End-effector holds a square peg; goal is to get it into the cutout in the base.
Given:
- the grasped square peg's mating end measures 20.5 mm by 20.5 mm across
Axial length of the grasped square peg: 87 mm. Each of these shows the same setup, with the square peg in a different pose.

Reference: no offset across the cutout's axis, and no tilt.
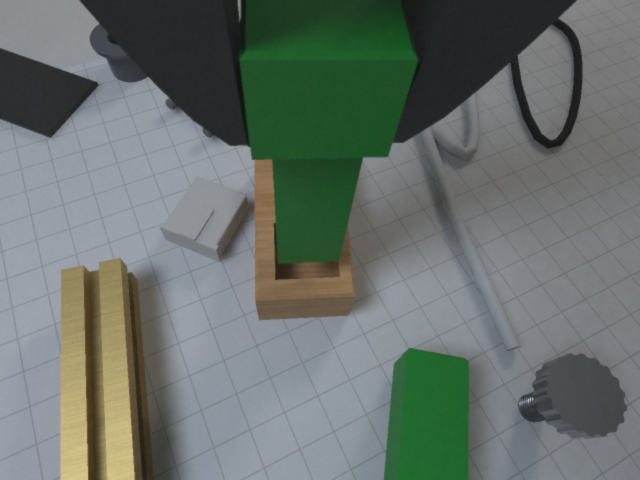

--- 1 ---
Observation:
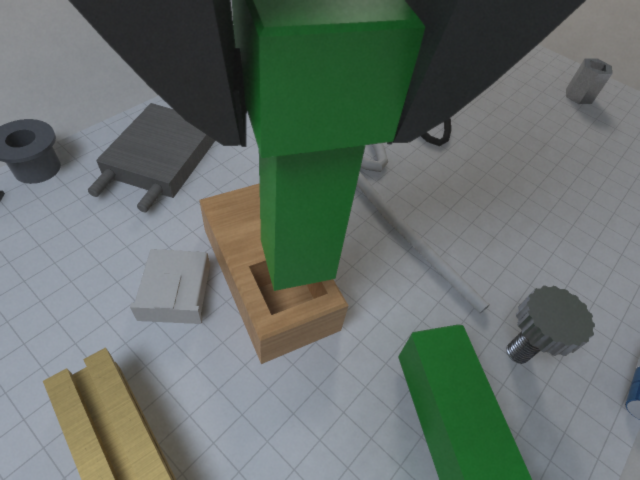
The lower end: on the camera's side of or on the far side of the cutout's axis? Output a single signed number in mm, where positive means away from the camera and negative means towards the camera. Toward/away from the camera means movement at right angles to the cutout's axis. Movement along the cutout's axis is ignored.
-6

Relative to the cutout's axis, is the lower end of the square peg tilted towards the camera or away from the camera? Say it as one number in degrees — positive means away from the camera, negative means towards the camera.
0

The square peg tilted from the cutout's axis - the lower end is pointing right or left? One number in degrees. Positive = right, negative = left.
0

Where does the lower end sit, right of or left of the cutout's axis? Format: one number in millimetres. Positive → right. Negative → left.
3

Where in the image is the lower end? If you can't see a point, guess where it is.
[297, 261]

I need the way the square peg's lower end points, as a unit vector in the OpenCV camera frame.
[-0.09, 0.60, 0.79]

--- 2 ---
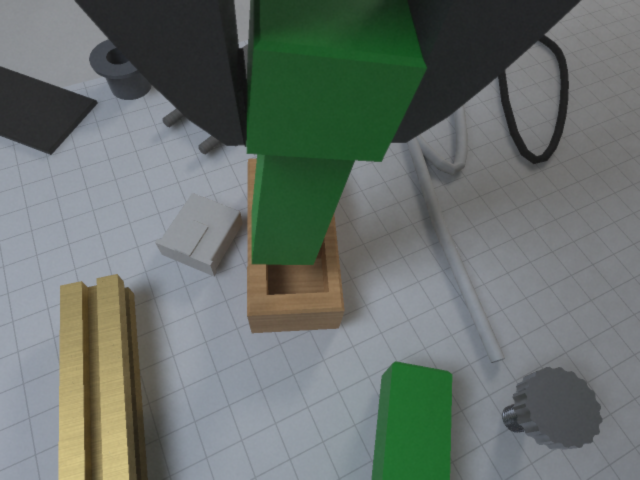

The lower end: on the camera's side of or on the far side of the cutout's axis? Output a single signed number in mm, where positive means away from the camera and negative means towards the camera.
1

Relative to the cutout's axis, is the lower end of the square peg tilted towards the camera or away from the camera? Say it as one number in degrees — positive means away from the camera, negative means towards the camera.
0

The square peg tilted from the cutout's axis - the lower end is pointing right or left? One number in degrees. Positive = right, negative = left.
-7

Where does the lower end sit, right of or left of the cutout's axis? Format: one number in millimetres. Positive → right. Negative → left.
-5

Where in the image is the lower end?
[281, 239]

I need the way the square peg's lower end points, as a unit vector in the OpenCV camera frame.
[-0.19, 0.48, 0.86]

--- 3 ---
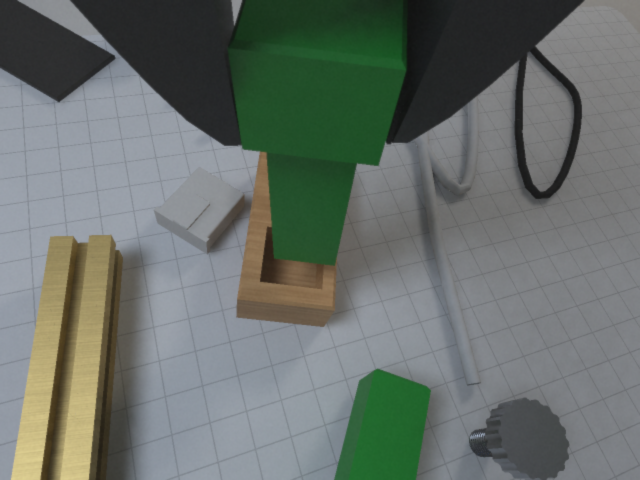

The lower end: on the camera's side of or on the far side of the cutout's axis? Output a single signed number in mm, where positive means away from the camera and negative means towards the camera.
1

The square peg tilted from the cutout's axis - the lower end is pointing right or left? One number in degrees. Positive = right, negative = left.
7

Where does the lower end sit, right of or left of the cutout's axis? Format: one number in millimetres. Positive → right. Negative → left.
3

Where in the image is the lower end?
[308, 237]

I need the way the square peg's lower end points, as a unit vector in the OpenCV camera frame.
[-0.06, 0.47, 0.88]
